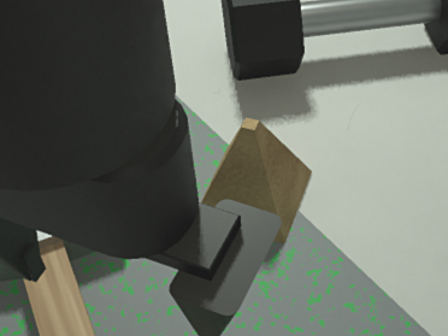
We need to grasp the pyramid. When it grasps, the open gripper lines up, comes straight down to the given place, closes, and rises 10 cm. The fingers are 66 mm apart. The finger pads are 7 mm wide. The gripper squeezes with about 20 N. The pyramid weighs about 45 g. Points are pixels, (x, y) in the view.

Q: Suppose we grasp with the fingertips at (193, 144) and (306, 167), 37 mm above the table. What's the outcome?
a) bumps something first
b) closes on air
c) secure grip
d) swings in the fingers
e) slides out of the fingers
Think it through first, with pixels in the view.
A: Way in: clear.
The fingers overlap it by 25 mm from their tips.
Width at the pads: 26 mm
Once gripped, the pads press on it about 20° from head-on.
Weight: about 45 g
Center of mass: (252, 176), 1 mm horizontally from the middle of where it's gripped
The pads can hold that.
Answer: c
